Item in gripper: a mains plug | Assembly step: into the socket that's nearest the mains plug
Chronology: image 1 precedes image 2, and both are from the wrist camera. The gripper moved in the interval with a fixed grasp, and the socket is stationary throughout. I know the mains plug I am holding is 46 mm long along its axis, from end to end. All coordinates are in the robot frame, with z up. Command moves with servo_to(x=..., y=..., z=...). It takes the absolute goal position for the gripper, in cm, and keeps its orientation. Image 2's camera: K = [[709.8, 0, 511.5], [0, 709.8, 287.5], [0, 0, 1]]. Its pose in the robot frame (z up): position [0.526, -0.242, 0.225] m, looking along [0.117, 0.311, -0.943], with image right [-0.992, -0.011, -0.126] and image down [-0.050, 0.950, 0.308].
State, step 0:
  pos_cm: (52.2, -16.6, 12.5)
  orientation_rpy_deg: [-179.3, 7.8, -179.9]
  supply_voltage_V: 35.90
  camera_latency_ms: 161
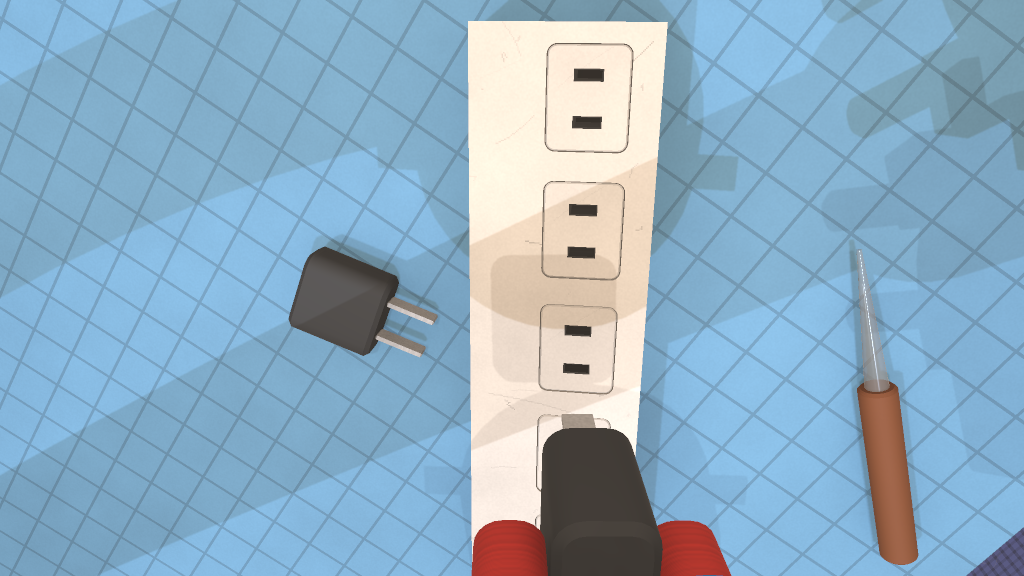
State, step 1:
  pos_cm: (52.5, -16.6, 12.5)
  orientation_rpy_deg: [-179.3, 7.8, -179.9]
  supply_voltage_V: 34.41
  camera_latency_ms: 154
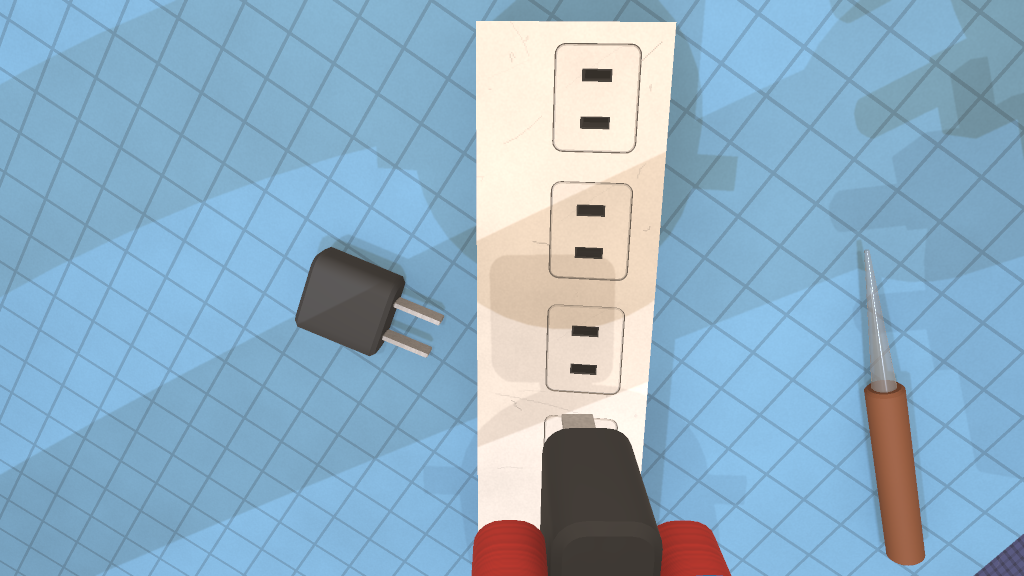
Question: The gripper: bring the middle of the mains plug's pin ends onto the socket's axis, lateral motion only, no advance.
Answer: servo_to(x=52.5, y=-15.6, z=12.5)
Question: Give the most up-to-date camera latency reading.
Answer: 154 ms
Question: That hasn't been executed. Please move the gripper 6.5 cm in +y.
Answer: servo_to(x=52.5, y=-10.1, z=12.5)
